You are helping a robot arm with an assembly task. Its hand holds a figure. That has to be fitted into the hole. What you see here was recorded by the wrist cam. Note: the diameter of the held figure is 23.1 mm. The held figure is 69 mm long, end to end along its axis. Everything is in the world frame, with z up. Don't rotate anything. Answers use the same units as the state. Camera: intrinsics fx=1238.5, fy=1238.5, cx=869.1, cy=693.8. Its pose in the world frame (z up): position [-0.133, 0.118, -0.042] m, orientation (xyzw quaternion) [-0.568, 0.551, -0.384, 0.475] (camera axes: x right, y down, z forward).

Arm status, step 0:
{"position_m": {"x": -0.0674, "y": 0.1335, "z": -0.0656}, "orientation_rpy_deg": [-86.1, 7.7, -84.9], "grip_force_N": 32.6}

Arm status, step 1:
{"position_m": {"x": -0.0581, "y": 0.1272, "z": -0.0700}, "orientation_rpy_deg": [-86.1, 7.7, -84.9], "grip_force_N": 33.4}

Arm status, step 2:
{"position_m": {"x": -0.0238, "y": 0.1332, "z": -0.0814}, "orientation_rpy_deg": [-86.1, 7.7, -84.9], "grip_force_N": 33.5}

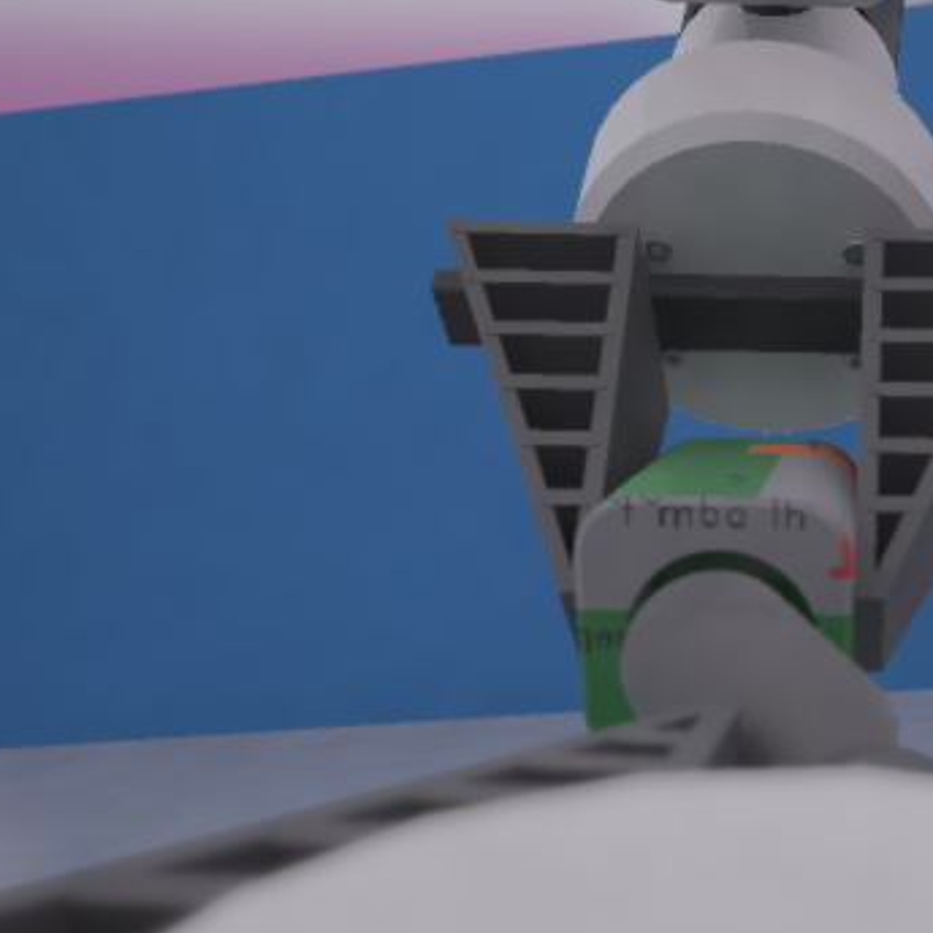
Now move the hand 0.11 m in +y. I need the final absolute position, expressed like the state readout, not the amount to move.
{"x": -0.0238, "y": 0.2432, "z": -0.0814}

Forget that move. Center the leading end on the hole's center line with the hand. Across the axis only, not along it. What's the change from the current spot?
{"x": 0.0001, "y": 0.0005, "z": -0.0017}
